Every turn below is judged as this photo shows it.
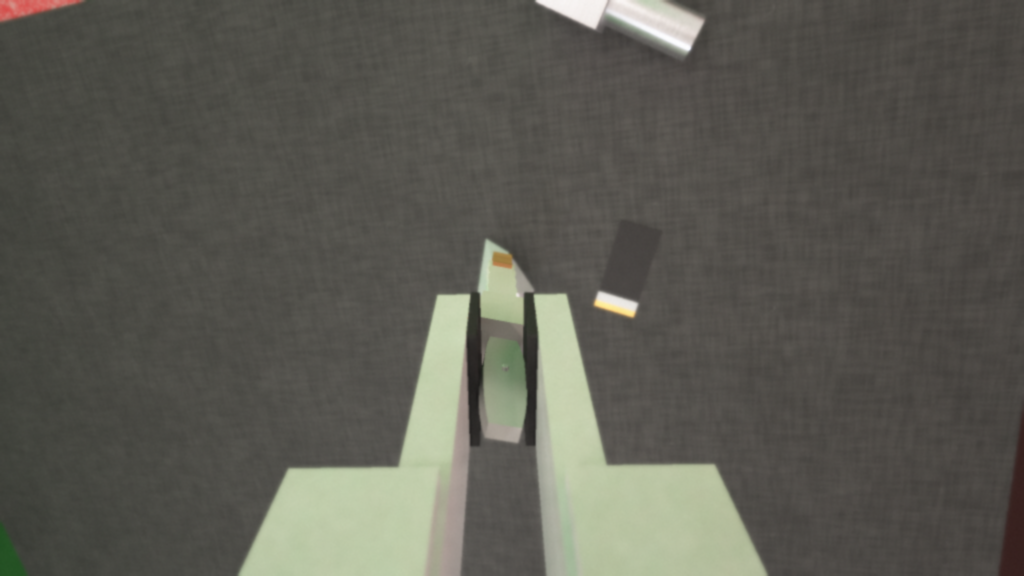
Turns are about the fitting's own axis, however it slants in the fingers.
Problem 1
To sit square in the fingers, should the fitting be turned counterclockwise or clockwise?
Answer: Counterclockwise
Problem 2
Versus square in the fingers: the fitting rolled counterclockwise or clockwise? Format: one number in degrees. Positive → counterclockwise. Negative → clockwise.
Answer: -12
